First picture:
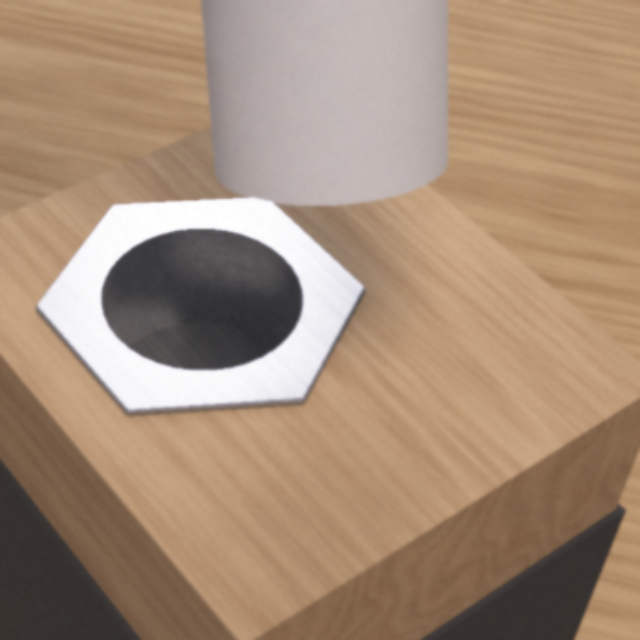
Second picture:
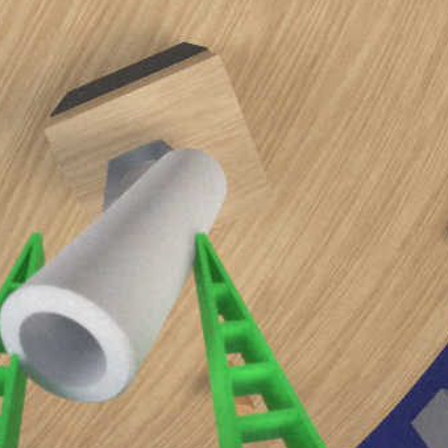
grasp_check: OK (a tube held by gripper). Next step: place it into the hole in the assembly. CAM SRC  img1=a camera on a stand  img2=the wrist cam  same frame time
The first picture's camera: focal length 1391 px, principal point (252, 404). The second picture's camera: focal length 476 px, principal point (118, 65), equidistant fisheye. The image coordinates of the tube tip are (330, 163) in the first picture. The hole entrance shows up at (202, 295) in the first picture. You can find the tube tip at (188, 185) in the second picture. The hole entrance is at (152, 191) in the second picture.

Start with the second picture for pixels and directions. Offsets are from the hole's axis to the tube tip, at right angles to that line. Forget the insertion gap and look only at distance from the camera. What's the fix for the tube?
Move it away from the camera.

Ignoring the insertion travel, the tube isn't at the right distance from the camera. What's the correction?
Move it farther from the camera.

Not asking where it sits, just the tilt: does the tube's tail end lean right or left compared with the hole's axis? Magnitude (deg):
left, 21 degrees

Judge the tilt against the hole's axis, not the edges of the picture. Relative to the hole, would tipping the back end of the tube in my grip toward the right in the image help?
Yes
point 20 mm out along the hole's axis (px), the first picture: (203, 195)
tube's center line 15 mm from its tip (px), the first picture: (326, 49)
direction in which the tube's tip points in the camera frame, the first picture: [0.07, 0.87, 0.48]
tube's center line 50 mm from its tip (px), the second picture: (149, 239)
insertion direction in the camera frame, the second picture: [0.00, -0.08, 1.00]
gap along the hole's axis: 32.9 mm
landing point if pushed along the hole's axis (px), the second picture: (178, 161)
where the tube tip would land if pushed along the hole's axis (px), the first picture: (314, 336)
